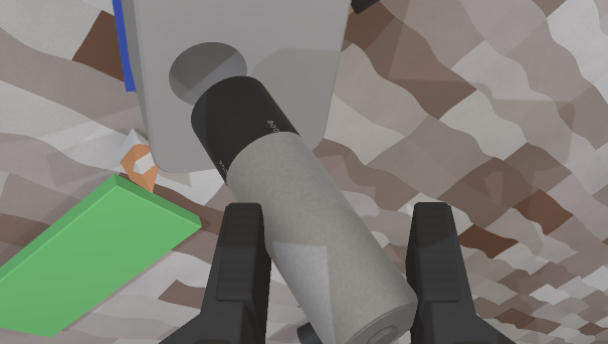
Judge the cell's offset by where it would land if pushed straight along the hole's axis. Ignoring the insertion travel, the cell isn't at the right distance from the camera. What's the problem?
It's too close to the camera.
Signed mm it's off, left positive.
-2 mm
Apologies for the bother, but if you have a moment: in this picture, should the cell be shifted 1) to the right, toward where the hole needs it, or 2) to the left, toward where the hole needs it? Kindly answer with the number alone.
2
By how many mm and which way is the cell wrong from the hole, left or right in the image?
2 mm right
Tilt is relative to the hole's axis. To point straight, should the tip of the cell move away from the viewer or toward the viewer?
away
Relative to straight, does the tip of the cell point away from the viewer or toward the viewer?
toward
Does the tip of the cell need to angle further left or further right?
Further right
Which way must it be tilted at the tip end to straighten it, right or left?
right
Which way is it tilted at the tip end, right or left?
left
